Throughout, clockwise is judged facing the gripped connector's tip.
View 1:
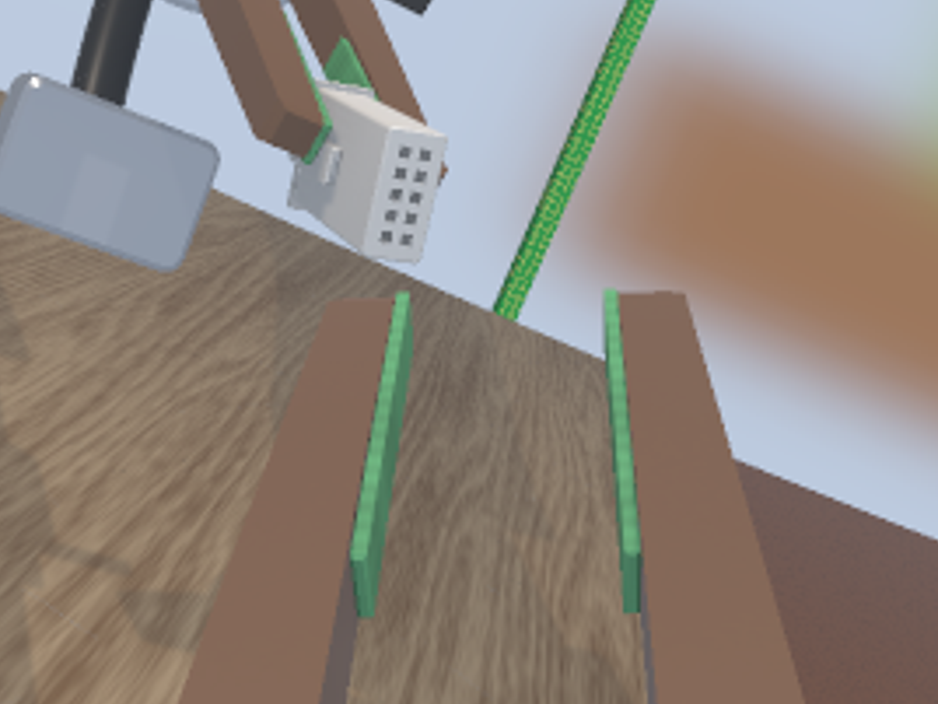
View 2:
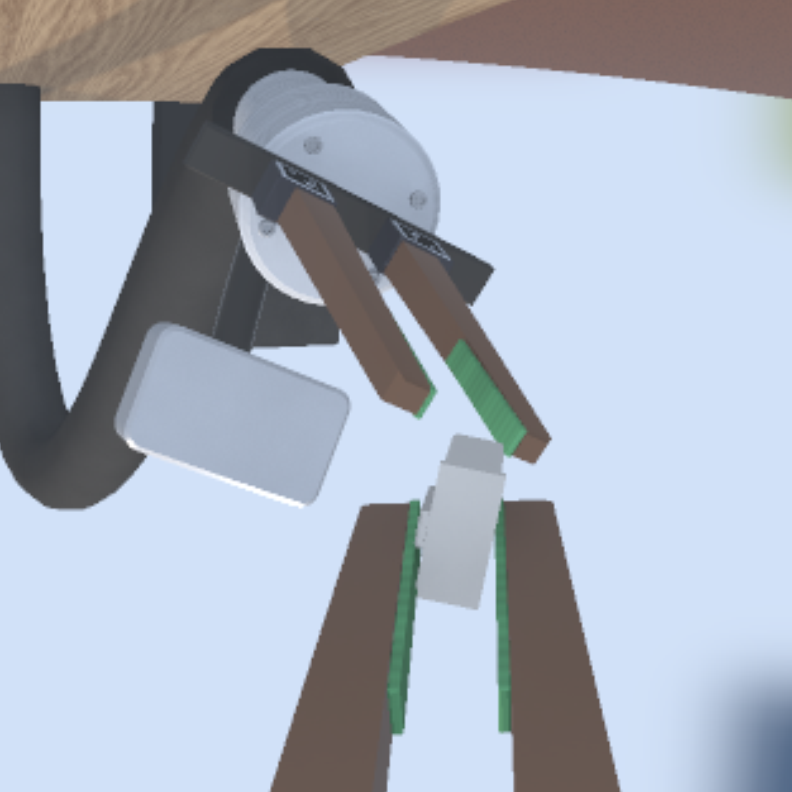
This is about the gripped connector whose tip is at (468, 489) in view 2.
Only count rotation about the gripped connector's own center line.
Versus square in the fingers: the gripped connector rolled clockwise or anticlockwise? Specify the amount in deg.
anticlockwise, 13°

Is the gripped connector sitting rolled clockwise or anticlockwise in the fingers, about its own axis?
anticlockwise
